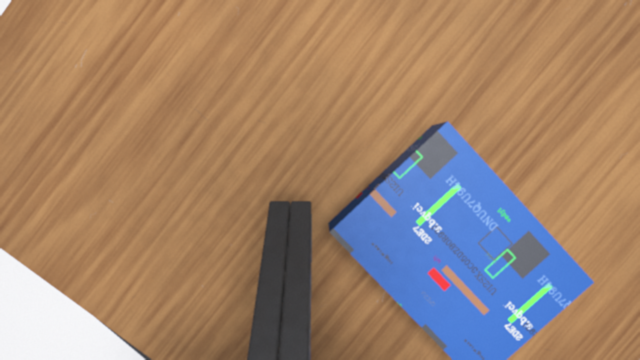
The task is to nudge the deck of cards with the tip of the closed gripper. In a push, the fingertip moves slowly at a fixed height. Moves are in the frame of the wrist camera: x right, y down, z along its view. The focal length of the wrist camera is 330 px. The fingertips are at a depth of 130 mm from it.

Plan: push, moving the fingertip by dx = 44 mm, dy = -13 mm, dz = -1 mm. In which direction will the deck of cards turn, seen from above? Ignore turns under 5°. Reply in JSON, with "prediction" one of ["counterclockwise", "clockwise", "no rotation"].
{"prediction": "clockwise"}

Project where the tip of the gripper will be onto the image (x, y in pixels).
(403, 184)

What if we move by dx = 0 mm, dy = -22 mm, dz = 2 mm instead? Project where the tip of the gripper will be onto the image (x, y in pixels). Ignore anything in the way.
(292, 161)

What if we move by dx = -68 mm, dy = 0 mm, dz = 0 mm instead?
(119, 217)
